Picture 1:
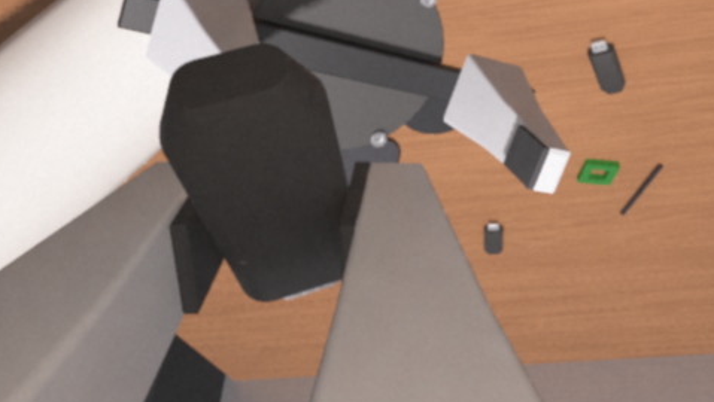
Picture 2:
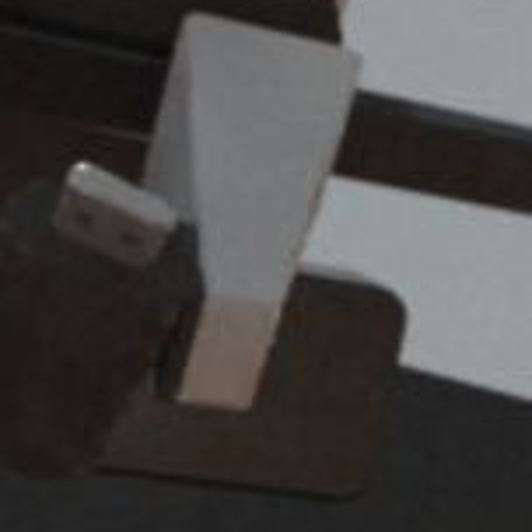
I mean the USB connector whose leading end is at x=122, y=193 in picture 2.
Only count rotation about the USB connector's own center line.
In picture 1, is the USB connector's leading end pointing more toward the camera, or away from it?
Away

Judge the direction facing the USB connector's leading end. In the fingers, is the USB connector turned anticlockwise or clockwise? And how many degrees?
Clockwise, 19 degrees
